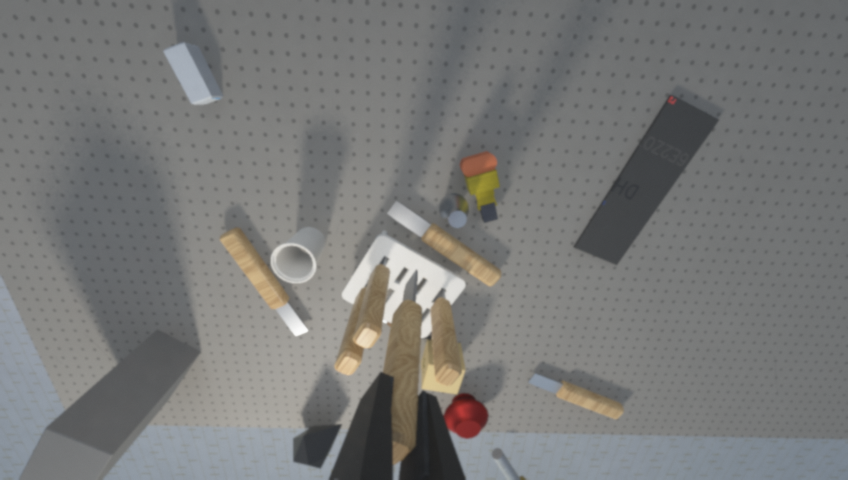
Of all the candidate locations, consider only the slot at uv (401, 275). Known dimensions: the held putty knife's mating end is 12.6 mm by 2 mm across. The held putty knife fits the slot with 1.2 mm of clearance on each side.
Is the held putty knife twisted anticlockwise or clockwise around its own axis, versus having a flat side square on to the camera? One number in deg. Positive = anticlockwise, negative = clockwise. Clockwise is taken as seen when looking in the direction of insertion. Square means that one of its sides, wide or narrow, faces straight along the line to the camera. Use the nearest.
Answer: -25

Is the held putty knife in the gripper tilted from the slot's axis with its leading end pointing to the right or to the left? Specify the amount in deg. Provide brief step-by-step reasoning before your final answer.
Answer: Leading end at (411, 276)
50 mm back along its center line: (404, 335)
If it were straight, that would be at (410, 330)
The difference has a component of 5.0 px to the left
At about 2.21 px/mm, that's 5.0 / 2.21 = 2.3 mm
Its back end leans asin(2.3 / 50) = 3° that way, so its leading end points to the right
Answer: 3° right

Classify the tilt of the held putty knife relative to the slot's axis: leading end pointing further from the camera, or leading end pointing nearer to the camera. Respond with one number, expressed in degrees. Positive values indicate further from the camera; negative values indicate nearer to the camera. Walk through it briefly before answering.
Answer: Leading end at (411, 276)
50 mm back along its center line: (404, 335)
If it were straight, that would be at (410, 330)
The difference has a component of 6.1 px further from the camera
At about 1.81 px/mm, that's 6.1 / 1.81 = 3.4 mm
Its back end leans asin(3.4 / 50) = 4° that way, so its leading end points nearer to the camera
Answer: -4

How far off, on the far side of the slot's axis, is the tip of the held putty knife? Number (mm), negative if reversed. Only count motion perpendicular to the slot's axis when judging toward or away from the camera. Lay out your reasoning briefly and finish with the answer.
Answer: Leading end at (411, 276), slot at (401, 275)
Gap along the axis ≈ 52.5 mm
Pushed straight in, it lands at (412, 242)
Its miss has a component of 34.0 px nearer to the camera
Scale that way ≈ 1.21 px/mm
Offset = 34.0 / 1.21 = 28.1 mm
Answer: -28.1

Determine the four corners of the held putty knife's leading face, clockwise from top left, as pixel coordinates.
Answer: (416, 269), (417, 269), (407, 284), (405, 283)

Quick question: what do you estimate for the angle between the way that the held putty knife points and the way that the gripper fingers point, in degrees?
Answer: 5

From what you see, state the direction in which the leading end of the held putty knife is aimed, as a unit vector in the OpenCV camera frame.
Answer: [0.03, -0.44, 0.90]

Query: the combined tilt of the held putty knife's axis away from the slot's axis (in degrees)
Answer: 5
